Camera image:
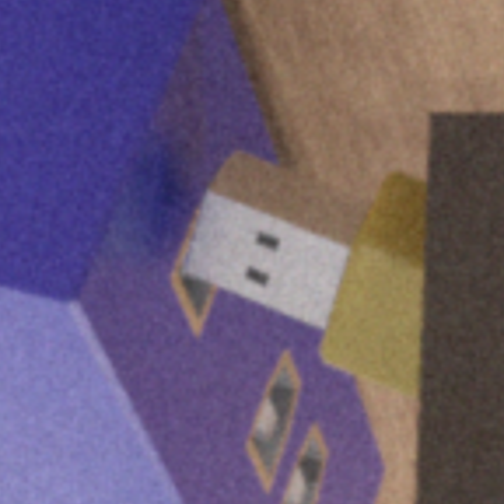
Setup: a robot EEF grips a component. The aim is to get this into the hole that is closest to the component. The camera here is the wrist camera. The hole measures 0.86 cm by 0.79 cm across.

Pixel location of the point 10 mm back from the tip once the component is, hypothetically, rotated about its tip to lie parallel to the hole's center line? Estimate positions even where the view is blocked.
[330, 231]
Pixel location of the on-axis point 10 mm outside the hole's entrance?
[322, 281]
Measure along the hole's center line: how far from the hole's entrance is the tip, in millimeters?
1.9 mm
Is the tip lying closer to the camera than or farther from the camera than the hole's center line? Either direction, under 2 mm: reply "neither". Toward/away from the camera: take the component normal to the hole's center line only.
Closer
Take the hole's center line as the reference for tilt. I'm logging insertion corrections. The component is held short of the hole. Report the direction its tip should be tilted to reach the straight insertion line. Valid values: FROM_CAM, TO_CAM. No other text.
FROM_CAM
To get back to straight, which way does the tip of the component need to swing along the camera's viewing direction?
Away from the camera
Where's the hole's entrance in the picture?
[205, 252]
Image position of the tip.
[209, 202]
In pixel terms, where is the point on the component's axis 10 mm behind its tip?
[329, 251]
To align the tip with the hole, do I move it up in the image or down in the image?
Down
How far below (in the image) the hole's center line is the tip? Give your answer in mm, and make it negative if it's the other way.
-3.7
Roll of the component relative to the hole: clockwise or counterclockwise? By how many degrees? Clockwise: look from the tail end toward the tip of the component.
28° clockwise
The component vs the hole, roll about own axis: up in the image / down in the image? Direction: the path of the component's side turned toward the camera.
Up
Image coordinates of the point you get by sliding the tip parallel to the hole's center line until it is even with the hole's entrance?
[186, 196]
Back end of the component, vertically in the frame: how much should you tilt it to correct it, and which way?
8°, up
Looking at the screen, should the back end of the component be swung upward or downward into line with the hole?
upward
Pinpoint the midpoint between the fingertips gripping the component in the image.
[473, 259]
